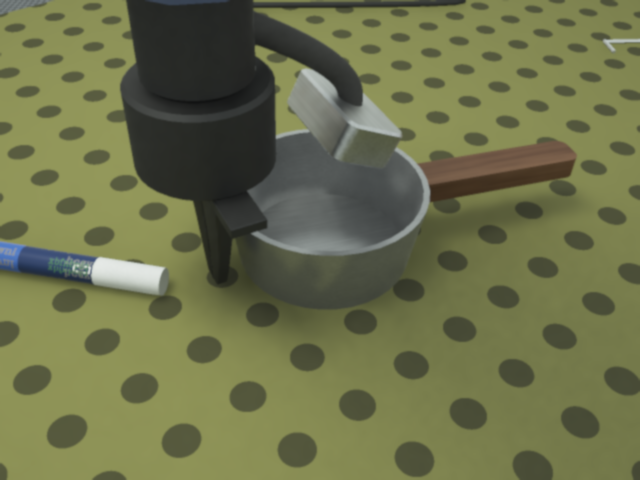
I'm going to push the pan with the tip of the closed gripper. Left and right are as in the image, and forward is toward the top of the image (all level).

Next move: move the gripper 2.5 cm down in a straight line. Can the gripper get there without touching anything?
No.
